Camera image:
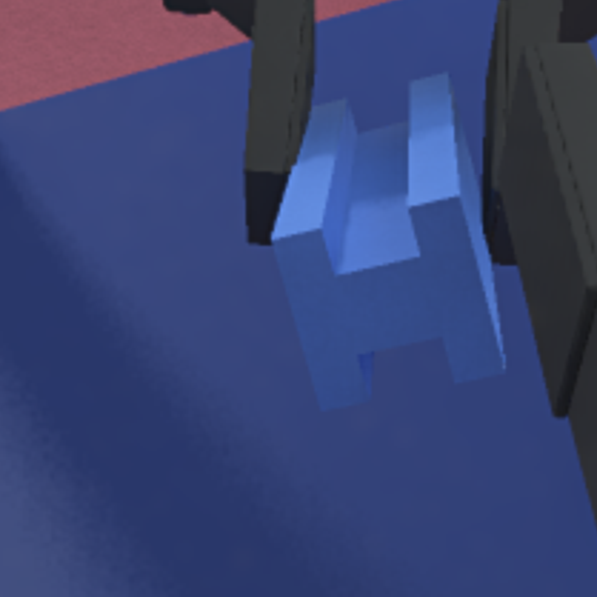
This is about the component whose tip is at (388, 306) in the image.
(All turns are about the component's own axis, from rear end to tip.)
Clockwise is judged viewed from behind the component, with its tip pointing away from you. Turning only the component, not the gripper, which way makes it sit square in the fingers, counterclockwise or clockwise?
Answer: Counterclockwise
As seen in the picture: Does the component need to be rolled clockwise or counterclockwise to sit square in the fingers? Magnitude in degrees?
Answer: Clockwise, 18.8°
